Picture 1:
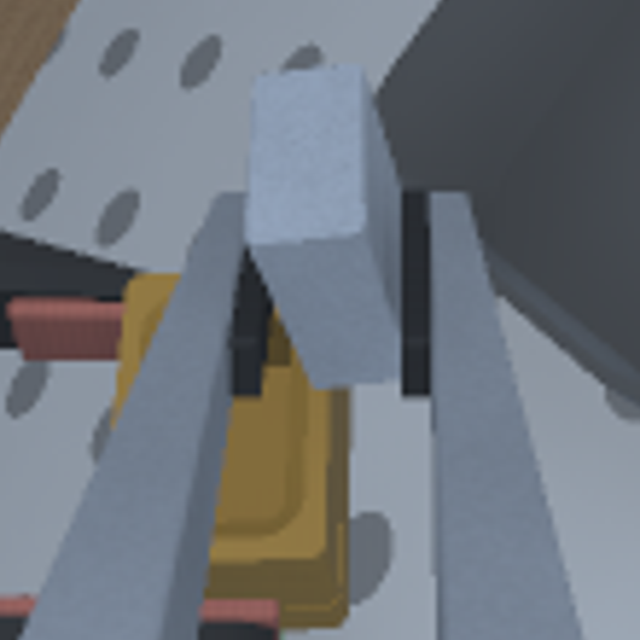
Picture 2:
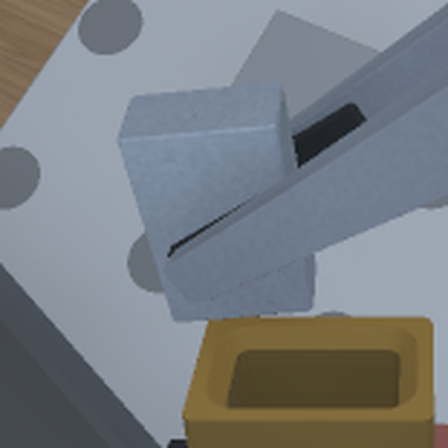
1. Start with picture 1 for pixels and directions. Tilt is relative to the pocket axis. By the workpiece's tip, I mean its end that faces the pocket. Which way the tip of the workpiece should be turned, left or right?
It should be turned to the left.
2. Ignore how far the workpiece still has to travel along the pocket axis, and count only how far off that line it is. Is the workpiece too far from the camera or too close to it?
Too far from the camera, by 5 mm.
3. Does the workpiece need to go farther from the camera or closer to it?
Closer to the camera, by 5 mm.
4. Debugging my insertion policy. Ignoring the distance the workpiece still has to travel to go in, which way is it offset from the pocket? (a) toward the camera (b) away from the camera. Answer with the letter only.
b
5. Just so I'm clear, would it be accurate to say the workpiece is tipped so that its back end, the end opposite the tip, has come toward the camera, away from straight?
No
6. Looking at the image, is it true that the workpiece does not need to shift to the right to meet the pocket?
Yes
